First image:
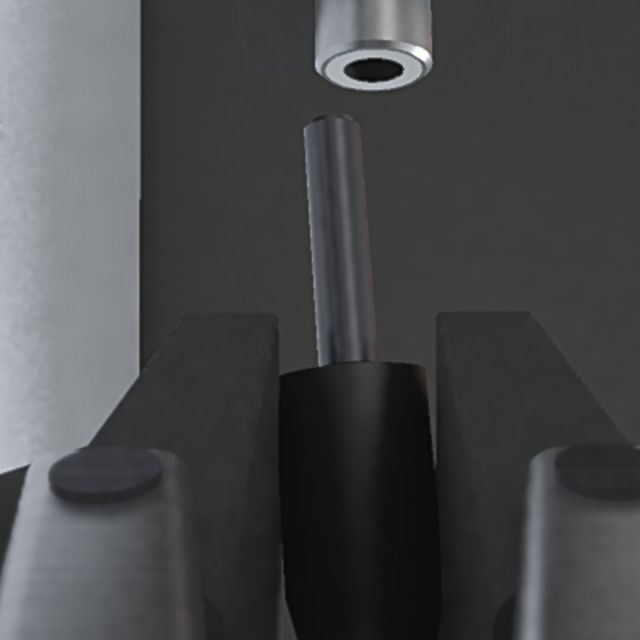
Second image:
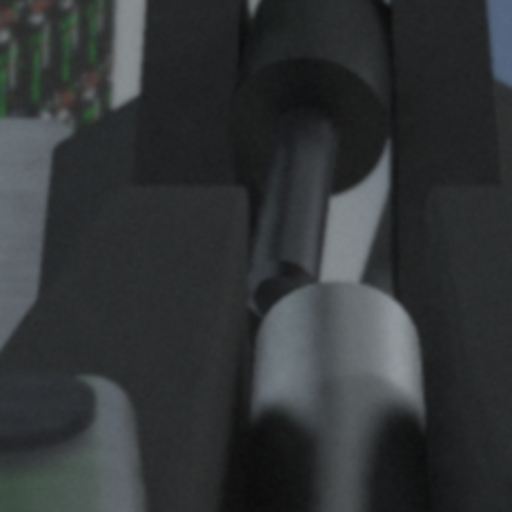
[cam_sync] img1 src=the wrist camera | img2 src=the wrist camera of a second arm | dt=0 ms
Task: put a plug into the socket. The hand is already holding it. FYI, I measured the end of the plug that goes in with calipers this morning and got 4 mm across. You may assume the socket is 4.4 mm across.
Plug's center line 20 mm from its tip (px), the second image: (309, 114)
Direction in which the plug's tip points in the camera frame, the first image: [-0.07, -0.94, 0.34]
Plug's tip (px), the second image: (279, 298)
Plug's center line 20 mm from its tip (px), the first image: (351, 405)

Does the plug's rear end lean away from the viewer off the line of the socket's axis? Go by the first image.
Yes

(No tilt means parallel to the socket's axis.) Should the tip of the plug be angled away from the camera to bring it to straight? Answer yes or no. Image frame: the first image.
yes
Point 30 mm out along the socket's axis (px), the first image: (379, 505)
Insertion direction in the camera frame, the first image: [-0.01, -0.92, 0.39]
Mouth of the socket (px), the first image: (373, 69)
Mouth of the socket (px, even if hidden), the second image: (337, 348)
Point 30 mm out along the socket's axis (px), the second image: (337, 93)

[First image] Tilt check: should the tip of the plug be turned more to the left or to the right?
right

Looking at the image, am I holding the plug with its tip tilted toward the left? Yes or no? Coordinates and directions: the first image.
Yes
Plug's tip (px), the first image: (331, 120)
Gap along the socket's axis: 0.0036 m

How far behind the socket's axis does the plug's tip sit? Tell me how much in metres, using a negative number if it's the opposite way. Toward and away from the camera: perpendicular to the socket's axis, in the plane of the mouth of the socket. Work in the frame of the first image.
0.0008

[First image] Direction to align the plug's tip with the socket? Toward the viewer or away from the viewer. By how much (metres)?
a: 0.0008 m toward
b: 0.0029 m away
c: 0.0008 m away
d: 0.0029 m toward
a
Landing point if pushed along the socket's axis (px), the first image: (331, 74)
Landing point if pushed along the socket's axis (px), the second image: (277, 335)

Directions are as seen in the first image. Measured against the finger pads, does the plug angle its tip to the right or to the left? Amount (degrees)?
4 deg left

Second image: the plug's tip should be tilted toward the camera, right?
yes

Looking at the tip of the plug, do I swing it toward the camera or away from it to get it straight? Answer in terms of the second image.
Toward

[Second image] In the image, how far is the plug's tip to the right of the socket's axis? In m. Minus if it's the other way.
-0.0031

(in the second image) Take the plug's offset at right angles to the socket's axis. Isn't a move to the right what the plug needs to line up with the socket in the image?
Yes
